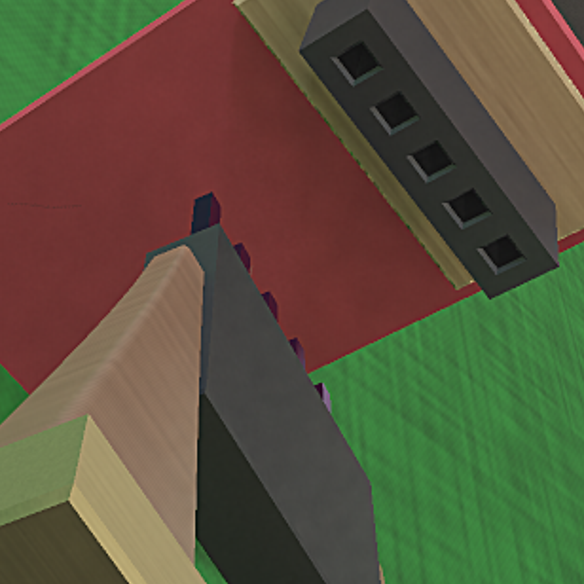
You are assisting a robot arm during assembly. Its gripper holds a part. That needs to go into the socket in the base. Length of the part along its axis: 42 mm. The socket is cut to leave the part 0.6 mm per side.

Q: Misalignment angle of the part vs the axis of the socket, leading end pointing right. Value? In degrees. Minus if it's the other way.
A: -10
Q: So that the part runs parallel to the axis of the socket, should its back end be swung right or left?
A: Left
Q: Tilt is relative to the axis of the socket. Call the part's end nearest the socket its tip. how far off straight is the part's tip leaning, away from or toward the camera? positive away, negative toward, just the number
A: +3°
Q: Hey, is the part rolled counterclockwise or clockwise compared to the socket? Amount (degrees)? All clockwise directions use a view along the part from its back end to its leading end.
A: Clockwise, 12°
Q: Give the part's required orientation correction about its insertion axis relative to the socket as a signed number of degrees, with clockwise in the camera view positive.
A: -12°
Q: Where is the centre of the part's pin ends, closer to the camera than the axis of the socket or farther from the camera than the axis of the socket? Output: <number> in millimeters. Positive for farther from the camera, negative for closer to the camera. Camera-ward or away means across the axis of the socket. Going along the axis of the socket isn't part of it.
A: +20.1
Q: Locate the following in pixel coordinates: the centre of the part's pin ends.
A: (265, 301)
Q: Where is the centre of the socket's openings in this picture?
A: (431, 161)
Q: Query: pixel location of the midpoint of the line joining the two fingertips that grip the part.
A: (274, 420)
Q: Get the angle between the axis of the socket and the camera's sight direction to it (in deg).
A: 30°
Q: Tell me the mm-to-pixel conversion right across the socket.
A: 8.1
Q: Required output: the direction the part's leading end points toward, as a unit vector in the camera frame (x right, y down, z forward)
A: [0.00, -0.42, 0.91]
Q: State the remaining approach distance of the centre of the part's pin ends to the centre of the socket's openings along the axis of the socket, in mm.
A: 9.2 mm
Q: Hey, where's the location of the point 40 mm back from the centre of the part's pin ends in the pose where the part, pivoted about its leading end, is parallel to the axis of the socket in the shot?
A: (188, 549)
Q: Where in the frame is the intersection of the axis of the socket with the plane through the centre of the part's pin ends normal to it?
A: (426, 200)
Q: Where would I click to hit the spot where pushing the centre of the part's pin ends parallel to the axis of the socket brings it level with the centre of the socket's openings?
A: (278, 260)
